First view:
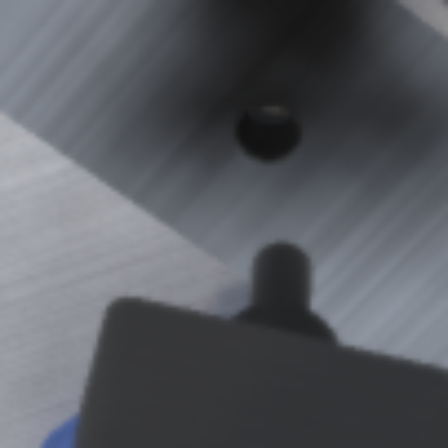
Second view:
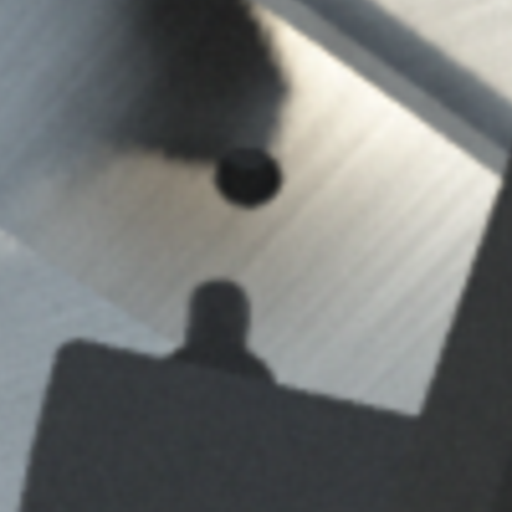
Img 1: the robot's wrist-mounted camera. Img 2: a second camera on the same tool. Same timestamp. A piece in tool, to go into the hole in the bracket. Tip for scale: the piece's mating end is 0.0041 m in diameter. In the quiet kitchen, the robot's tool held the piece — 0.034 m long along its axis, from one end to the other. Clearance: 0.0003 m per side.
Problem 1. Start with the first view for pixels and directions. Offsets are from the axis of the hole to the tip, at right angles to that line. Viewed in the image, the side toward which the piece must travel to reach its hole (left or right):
Left

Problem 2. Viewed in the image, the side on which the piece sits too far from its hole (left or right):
Right

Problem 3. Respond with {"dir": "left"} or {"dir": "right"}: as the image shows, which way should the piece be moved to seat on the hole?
{"dir": "left"}
